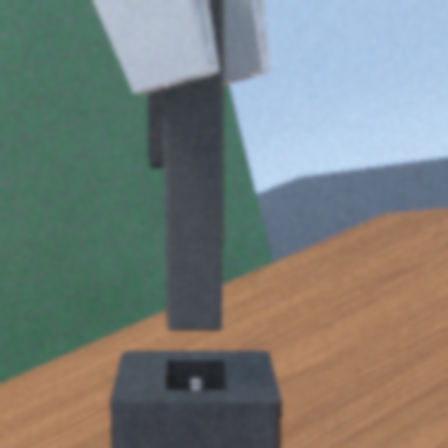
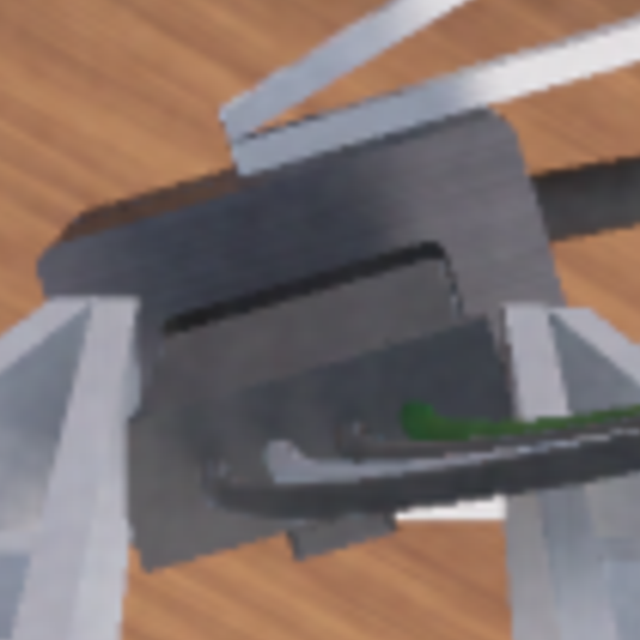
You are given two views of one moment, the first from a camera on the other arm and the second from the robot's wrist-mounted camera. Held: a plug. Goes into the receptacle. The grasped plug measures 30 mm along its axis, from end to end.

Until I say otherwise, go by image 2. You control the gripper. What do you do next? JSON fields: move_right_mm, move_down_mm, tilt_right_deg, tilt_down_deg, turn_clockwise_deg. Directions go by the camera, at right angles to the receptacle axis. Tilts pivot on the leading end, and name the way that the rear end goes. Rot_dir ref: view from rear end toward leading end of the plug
{"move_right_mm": 0.0, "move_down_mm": -0.1, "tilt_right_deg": 0, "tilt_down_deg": 0, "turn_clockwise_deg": 0}
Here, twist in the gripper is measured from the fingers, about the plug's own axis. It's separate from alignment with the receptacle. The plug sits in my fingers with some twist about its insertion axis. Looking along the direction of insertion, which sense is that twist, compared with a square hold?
Counterclockwise
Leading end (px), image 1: (194, 319)
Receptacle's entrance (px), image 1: (195, 374)
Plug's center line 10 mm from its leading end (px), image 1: (193, 207)
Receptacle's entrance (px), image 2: (317, 335)
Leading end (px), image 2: (317, 349)
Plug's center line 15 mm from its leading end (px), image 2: (316, 393)
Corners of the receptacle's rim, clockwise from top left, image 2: (157, 319), (441, 236), (475, 351), (193, 433)
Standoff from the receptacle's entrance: 5.1 mm
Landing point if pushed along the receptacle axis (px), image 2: (317, 337)
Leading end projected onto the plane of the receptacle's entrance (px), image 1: (195, 374)
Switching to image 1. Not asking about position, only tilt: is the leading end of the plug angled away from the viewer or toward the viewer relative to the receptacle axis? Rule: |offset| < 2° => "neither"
neither
